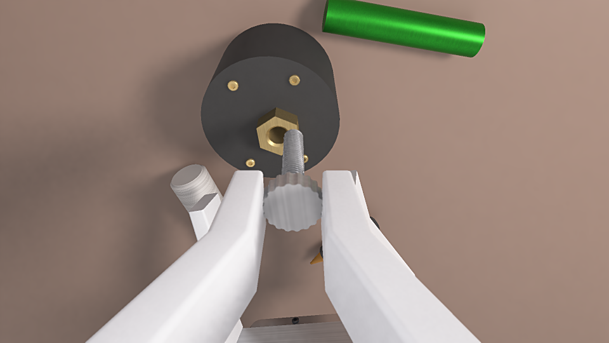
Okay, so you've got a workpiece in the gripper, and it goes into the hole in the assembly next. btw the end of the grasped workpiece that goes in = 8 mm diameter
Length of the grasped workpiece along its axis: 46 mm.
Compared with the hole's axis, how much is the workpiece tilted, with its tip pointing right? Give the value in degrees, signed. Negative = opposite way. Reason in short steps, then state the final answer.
Tip at (293, 137)
30 mm back along its center line: (293, 179)
If it were straight, that would be at (291, 184)
The difference has a component of 1.3 px right
At about 2.9 px/mm, that's 1.3 / 2.9 = 0.4 mm
Its back end leans asin(0.4 / 30) = 1° that way, so its tip points left
=> -1
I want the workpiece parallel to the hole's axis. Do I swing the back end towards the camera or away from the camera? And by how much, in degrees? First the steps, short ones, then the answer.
If it were straight, the workpiece would be seen about 33° from end-on
It's seen about 29° from end-on
Its back end leans 33 - 29 = 4° towards the camera, so its tip points away from the camera
=> 4 degrees away
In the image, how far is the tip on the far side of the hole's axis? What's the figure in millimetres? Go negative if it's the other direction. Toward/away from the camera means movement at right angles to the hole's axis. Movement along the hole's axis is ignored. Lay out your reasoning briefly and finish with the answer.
Tip at (293, 137), hole at (278, 136)
Gap along the axis ≈ 16.7 mm
Pushed straight in, it lands at (294, 116)
Its miss has a component of 21.1 px towards the camera
Scale that way ≈ 1.9 px/mm
Offset = 21.1 / 1.9 = 11.1 mm
=> -11.1
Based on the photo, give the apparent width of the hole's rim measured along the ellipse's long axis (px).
21
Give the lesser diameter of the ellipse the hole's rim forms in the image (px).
17
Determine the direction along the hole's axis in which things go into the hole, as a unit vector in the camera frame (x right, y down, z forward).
[0.00, -0.61, 0.79]
